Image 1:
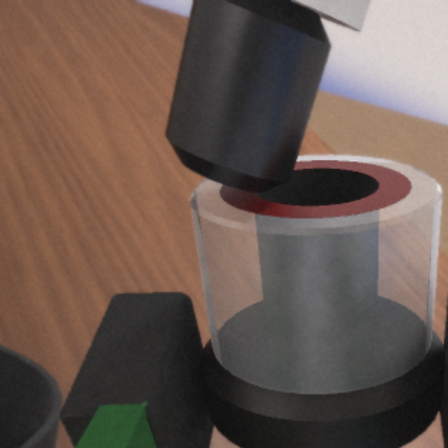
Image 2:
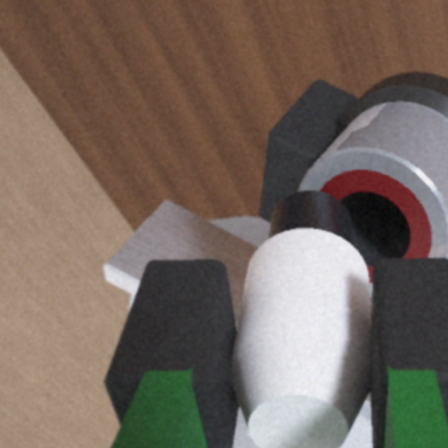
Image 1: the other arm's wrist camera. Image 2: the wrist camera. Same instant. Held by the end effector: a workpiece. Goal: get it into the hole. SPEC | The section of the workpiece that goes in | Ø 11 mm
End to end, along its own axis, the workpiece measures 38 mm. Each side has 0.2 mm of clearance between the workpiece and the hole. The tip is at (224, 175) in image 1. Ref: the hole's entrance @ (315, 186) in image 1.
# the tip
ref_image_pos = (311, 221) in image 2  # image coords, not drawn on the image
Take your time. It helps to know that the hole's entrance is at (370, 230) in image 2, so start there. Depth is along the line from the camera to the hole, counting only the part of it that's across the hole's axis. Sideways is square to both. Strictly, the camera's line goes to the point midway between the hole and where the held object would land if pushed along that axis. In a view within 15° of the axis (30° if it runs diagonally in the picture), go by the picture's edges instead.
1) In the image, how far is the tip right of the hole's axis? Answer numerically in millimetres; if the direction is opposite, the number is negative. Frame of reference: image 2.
-7.0
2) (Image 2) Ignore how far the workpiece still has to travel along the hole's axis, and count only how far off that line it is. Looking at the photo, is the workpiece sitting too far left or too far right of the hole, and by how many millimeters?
Too far left, 7.0 mm
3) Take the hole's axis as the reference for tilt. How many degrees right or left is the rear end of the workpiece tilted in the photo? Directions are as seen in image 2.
18.2° right.
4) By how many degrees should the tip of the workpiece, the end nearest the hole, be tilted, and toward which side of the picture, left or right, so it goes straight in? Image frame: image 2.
18.2° to the right
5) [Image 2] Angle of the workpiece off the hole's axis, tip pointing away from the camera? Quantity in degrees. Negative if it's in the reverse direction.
+12.6
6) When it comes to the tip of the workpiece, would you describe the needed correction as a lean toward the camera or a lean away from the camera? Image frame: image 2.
Toward
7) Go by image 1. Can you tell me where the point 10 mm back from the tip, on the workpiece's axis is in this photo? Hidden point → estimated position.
(257, 50)
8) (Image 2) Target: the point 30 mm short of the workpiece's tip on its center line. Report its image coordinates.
(302, 373)
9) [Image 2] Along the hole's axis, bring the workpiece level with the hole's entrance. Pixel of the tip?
(316, 216)
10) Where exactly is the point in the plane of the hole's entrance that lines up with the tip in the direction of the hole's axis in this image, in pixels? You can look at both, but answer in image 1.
(227, 193)
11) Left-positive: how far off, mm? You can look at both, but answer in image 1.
7.9 mm
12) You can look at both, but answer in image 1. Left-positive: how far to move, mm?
-7.9 mm
